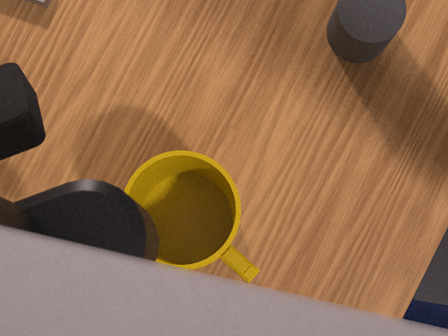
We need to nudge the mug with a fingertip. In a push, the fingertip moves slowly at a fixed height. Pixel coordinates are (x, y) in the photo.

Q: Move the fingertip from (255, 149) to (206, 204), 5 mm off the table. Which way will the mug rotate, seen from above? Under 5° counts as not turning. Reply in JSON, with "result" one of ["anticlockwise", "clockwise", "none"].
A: {"result": "none"}
